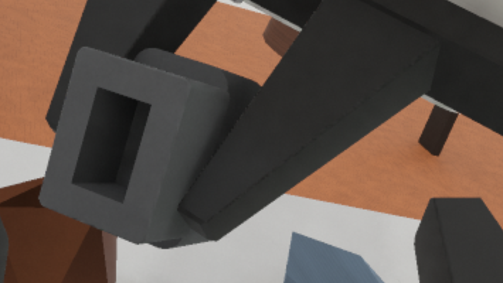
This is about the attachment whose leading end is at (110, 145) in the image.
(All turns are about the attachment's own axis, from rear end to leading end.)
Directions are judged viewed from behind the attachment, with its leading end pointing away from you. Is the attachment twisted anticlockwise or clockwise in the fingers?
Clockwise
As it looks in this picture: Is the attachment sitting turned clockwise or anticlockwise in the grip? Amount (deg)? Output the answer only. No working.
12° anticlockwise
